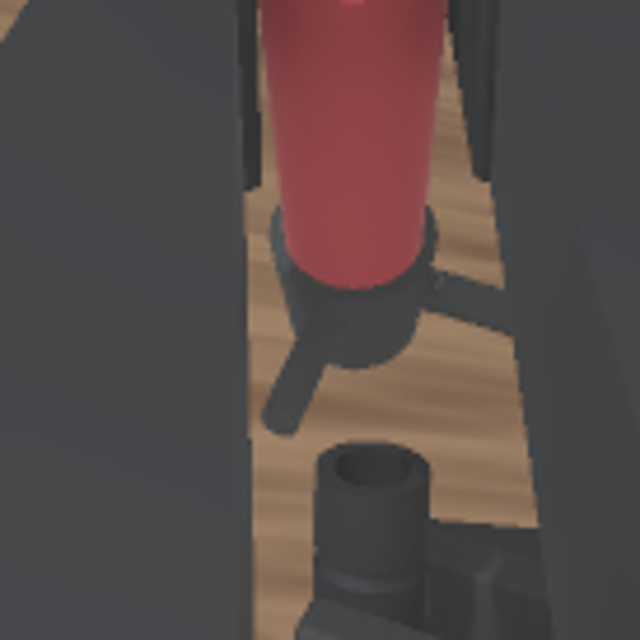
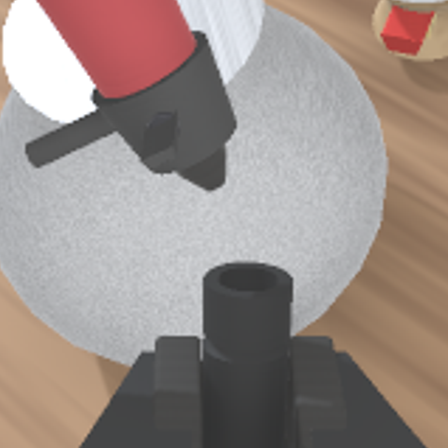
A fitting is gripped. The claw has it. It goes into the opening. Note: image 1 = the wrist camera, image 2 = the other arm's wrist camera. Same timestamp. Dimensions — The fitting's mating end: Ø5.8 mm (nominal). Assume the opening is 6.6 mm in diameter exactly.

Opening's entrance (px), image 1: (372, 467)
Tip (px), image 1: (354, 358)
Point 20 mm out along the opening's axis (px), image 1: (376, 229)
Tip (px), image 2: (215, 184)
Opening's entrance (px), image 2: (248, 279)
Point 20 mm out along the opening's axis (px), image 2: (254, 99)
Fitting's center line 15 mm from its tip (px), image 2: (146, 65)
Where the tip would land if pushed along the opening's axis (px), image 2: (213, 276)
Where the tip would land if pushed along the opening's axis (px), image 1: (351, 486)
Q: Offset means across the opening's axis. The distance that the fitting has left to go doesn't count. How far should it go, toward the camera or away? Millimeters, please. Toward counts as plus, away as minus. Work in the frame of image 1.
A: -3.4 mm
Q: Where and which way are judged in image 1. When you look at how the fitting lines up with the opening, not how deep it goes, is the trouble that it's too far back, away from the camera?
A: No
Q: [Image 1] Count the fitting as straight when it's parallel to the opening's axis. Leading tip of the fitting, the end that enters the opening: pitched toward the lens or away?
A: Away
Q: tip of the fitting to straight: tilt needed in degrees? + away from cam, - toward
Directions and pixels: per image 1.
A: -29°
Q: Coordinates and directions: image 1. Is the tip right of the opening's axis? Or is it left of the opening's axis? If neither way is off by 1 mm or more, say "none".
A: Left
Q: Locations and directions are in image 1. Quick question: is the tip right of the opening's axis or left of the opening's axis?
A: Left
